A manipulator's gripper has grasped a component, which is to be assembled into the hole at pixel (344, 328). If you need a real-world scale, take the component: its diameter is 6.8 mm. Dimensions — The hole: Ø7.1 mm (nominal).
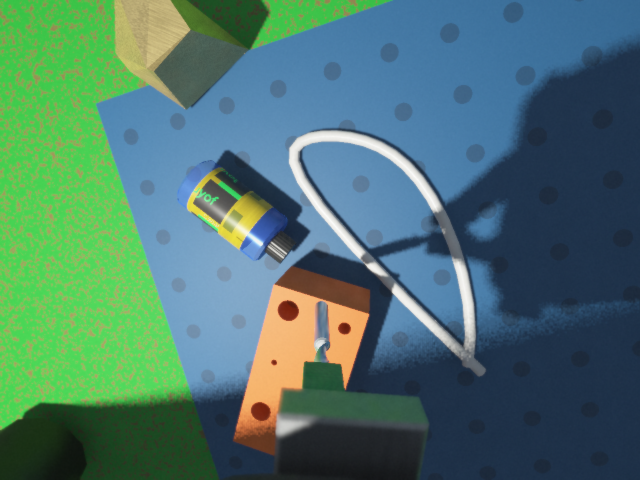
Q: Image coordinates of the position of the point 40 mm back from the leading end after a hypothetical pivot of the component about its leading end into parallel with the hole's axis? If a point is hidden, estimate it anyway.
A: (308, 339)
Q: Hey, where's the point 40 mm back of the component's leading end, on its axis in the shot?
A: (322, 347)
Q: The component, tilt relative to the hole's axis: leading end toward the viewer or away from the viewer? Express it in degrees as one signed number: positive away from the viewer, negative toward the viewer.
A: -3
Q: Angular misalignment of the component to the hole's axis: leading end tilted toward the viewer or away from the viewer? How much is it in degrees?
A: Toward, 3 degrees
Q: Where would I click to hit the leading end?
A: (321, 306)
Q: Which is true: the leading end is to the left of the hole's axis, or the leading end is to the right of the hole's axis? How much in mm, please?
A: Left, 14.8 mm
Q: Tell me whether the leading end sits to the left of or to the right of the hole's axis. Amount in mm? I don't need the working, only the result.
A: Left, 14.8 mm
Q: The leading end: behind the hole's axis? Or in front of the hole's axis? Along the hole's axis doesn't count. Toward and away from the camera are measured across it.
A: In front
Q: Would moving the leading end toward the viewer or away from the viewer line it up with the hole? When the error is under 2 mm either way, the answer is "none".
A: Away
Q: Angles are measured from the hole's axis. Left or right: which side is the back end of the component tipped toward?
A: Right
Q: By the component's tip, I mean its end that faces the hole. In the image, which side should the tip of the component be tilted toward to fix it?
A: Right
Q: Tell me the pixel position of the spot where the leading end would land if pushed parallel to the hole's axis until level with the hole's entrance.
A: (324, 298)
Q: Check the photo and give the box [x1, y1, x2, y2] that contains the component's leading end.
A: [316, 301, 326, 311]
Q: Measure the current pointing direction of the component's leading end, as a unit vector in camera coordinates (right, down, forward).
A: [-0.01, -0.25, 0.97]
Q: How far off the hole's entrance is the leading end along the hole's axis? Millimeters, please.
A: 13.8 mm
